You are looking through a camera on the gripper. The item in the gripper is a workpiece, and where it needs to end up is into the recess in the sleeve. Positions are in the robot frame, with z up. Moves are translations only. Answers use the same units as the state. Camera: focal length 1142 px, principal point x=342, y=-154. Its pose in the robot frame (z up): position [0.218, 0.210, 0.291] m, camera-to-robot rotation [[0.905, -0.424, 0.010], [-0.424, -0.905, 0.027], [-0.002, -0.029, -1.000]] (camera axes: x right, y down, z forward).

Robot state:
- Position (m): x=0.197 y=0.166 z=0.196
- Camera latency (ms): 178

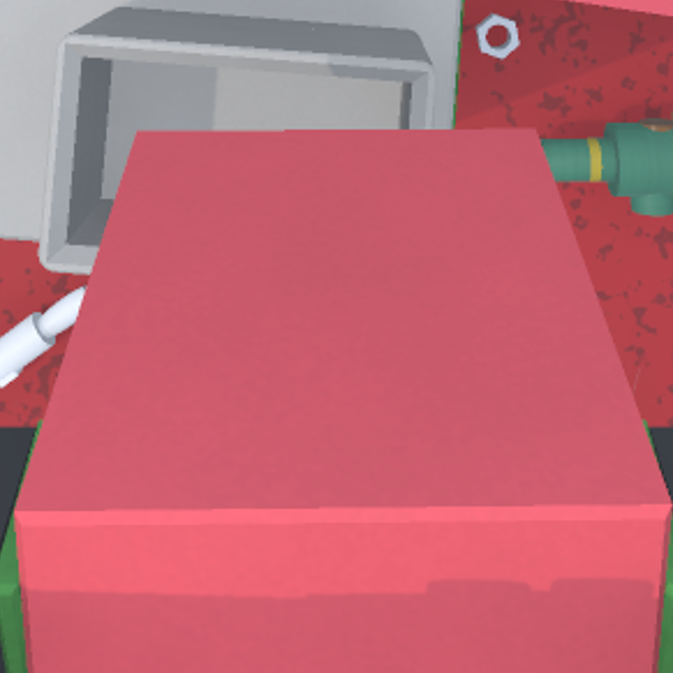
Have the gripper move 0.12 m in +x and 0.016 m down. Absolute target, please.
x=0.317 y=0.166 z=0.180

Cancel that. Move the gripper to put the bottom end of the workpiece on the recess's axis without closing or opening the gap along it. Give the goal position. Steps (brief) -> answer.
Now at x=0.197 y=0.166 z=0.196
Move by x=-0.012 y=0.006 z=0.000
x: 0.197 - 0.012 = 0.185
y: 0.166 + 0.006 = 0.172
z: 0.196 + 0.000 = 0.196
Final answer: x=0.185 y=0.172 z=0.196

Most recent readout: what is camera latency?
178 ms
